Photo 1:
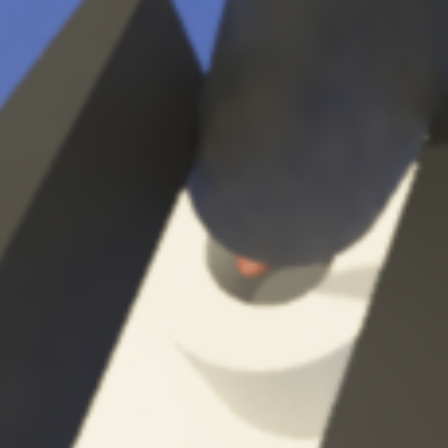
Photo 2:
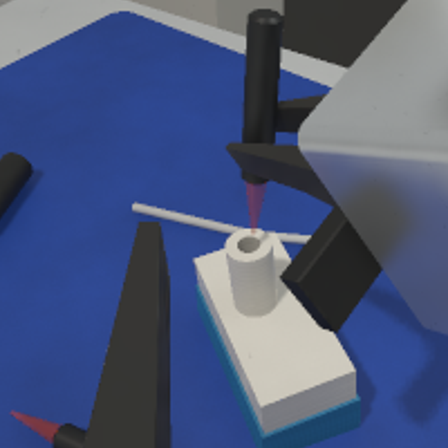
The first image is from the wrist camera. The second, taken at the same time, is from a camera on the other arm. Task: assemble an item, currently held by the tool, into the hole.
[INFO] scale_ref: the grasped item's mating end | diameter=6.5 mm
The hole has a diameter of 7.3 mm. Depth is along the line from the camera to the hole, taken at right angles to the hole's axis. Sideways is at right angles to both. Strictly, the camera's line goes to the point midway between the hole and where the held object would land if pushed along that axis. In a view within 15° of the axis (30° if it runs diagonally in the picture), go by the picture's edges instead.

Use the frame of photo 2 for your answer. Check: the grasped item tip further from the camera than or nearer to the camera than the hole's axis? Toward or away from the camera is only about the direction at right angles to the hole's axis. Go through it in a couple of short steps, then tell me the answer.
Photo 2: tip at x=253, y=233, hole at x=248, y=244
Photo 1: tip at x=252, y=264, hole at x=271, y=246
Let g be the gap along the axis, d the offset away from photo 2's camera, and s the offset to the right in photo 2
s ≈ 1.8 mm
In photo 2 it looks 3.1 mm out along the axis: 0.72 g + 0.7 d = 3.1
In photo 1 it looks -1.3 mm across the axis (right is positive): 0.97 d + 0.24 s = -1.3
Solving: g = 6.0 mm, d = -1.8 mm
So: Nearer
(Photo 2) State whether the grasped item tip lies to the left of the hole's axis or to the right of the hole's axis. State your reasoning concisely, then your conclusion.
Tip at x=253, y=233, hole at x=248, y=244
Gap along the axis ≈ 6.1 mm
Pushed straight in, it lands at x=255, y=247
Its miss has a component of 5.9 px to the right
Scale that way ≈ 3.28 px/mm
Offset = 5.9 / 3.28 = 1.8 mm
So: Right
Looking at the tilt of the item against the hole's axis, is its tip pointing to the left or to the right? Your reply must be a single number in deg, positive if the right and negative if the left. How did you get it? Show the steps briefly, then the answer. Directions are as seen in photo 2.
Tip at x=253, y=233
50 mm back along its center line: x=262, y=78
If it were straight, that would be at x=235, y=92
The difference has a component of 28.2 px to the right
At about 3.84 px/mm, that's 28.2 / 3.84 = 7.3 mm
Its rear end leans asin(7.3 / 50) = 8° that way, so its tip points to the left
So: -8
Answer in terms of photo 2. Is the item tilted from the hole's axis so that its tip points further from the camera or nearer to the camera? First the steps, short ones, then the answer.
Tip at x=253, y=233
50 mm back along its center line: x=262, y=78
If it were straight, that would be at x=235, y=92
The difference has a component of 14.8 px further from the camera
At about 2.1 px/mm, that's 14.8 / 2.1 = 7.0 mm
Its rear end leans asin(7.0 / 50) = 8° that way, so its tip points nearer to the camera
So: Nearer
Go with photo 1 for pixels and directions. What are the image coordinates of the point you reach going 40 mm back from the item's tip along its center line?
x=346, y=42
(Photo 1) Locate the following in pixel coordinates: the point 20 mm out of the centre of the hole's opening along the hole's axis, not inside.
x=223, y=148
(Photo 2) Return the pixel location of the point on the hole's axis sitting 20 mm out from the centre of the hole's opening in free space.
x=242, y=195
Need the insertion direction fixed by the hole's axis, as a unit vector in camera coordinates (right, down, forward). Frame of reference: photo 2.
[0.04, 0.74, 0.68]
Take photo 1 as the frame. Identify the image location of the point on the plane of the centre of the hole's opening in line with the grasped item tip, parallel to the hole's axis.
x=265, y=288
